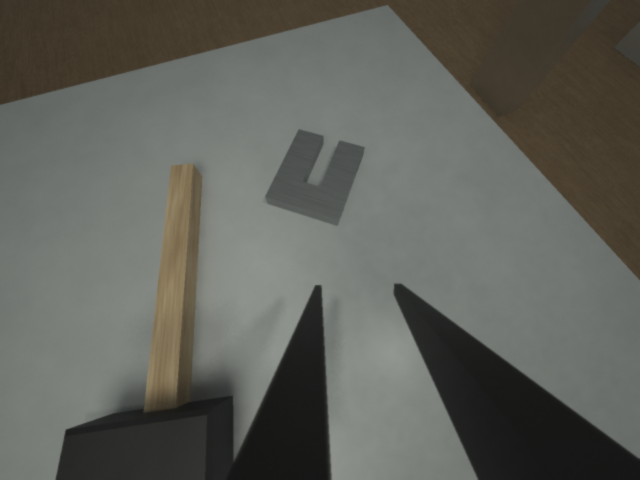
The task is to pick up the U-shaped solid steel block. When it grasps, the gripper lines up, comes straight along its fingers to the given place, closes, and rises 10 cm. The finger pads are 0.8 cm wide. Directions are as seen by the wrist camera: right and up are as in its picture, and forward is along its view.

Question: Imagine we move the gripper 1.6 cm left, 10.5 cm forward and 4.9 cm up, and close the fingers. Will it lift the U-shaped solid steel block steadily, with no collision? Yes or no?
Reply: No

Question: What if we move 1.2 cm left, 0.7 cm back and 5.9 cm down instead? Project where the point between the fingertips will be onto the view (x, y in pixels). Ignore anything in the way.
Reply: [337, 401]

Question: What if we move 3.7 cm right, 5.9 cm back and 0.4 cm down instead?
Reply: [493, 333]

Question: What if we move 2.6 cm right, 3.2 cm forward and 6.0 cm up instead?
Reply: [388, 194]

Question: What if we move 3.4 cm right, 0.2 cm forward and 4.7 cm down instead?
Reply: [417, 371]
